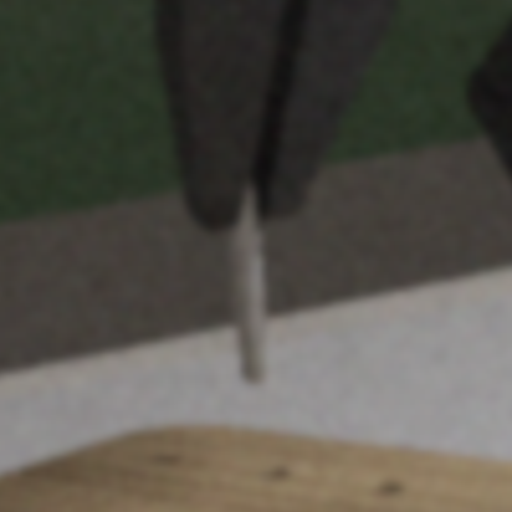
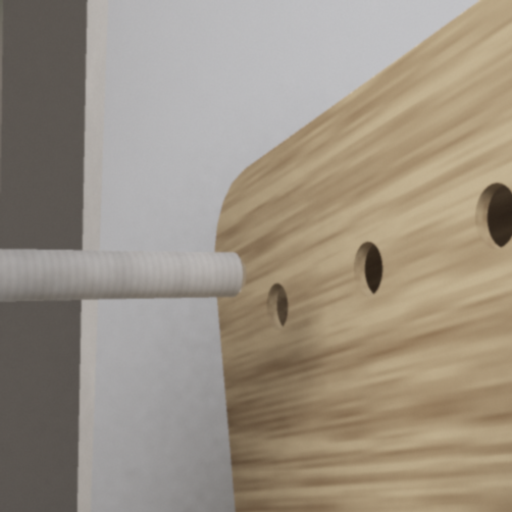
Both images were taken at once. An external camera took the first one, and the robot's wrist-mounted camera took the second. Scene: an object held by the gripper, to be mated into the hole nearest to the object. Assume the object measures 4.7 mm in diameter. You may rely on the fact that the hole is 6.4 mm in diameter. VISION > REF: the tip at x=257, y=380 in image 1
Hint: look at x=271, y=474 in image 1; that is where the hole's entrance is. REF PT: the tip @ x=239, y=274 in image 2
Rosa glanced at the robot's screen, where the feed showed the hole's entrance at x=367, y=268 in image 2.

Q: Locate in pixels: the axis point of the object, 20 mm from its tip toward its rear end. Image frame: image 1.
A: x=244, y=256
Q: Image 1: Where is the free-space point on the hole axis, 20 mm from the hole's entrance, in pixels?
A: x=258, y=352
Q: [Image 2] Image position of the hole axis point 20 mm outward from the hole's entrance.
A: x=199, y=268
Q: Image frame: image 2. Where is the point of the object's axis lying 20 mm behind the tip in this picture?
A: x=31, y=275
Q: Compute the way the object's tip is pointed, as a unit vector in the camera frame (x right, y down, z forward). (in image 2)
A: [0.77, 0.00, 0.63]
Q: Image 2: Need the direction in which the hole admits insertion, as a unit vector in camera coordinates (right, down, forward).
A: [0.77, 0.00, 0.64]
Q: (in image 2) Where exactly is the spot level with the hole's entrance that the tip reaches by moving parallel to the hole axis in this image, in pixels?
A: x=366, y=274
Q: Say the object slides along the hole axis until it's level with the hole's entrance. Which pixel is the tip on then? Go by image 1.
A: x=267, y=475
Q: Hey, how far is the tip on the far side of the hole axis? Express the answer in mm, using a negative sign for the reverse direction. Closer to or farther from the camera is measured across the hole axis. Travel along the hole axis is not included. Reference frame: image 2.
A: 0.2
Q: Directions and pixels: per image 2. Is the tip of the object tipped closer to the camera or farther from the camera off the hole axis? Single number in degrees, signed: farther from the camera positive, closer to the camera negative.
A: 0
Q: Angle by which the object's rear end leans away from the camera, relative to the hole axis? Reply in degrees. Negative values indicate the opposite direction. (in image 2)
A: 0
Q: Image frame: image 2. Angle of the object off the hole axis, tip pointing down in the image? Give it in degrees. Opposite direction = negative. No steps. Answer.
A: 0
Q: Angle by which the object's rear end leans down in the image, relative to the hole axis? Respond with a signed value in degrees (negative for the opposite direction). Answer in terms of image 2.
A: 0
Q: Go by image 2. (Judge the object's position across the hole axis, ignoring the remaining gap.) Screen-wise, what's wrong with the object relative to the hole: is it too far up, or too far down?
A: It's too far down on the screen.
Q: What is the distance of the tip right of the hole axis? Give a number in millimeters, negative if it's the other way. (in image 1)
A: -0.7
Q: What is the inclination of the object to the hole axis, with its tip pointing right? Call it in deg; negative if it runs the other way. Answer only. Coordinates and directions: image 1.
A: 0
